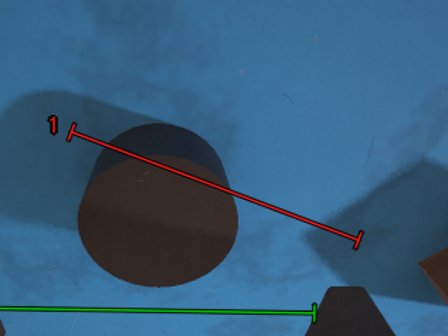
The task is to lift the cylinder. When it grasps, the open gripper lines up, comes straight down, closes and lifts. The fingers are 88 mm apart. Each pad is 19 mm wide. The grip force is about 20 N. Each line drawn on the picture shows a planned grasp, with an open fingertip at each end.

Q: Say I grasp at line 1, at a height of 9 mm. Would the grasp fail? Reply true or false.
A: false
